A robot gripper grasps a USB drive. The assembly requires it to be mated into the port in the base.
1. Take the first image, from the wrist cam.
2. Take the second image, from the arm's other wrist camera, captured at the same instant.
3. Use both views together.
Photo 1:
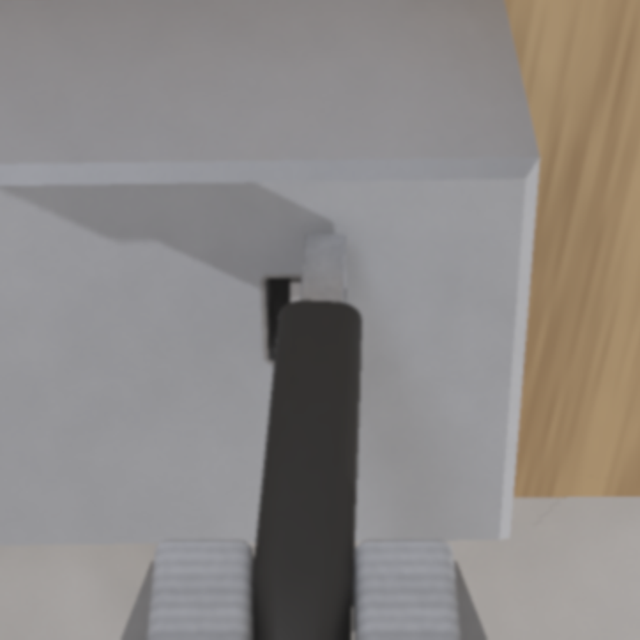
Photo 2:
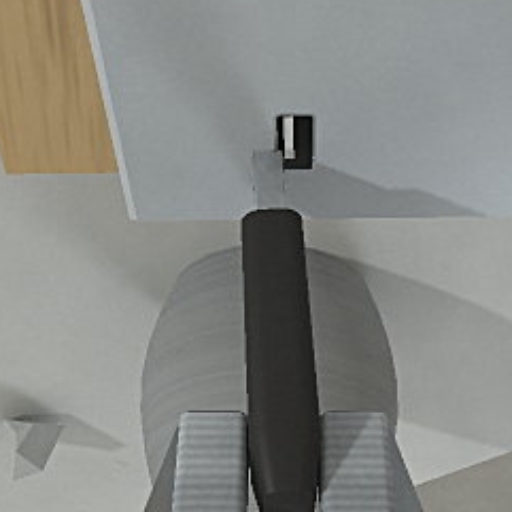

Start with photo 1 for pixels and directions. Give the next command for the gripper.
Swing the USB drive's back end 3° to the right and 2° toward the viewer, pivoting on its tip. Shift the USB drive 4.1 mm to the left and 7.3 mm away from the viewer. Then guide it straight in.
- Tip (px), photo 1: (326, 273)
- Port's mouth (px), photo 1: (289, 320)
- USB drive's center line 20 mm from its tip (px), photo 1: (316, 419)
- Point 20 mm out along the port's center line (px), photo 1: (287, 462)
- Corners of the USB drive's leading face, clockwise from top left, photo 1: (305, 231), (347, 233), (345, 314), (305, 312)
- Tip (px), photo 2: (267, 175)
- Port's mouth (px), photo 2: (295, 143)
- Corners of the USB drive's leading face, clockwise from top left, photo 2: (251, 150), (282, 149), (282, 199), (253, 200)
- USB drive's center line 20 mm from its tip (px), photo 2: (274, 292)
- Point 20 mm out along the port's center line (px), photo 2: (296, 263)
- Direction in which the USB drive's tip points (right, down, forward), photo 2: [-0.06, -0.67, 0.74]
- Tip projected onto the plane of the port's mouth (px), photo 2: (267, 173)
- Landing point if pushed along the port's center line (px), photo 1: (325, 270)
